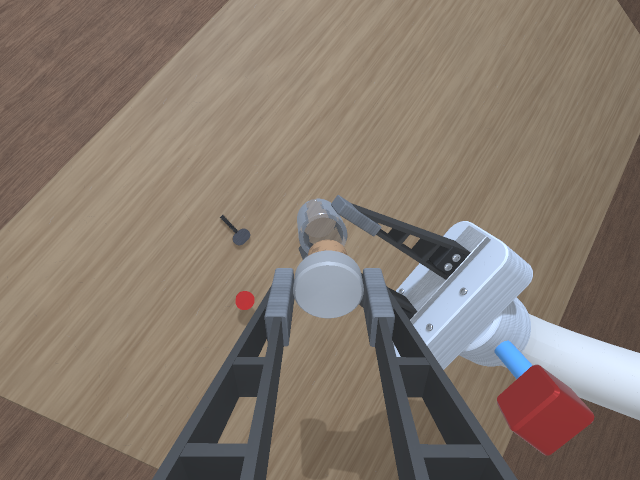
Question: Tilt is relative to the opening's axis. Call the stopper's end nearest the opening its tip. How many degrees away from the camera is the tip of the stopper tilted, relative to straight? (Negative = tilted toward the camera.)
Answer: -5°
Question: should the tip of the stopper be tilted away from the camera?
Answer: yes
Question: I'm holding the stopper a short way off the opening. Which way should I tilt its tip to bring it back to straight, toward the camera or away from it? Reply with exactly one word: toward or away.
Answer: away
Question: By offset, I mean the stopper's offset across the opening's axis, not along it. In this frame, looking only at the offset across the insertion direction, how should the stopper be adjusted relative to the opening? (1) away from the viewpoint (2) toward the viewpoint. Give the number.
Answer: 2
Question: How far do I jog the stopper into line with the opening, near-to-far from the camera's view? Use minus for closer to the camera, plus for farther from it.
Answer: -3 mm
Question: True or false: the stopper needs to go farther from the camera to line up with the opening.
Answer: False
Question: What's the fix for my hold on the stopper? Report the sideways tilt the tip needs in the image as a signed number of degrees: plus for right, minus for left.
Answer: -8°
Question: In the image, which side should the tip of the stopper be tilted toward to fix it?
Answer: Left
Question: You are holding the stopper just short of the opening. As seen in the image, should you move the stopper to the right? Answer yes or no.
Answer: Yes
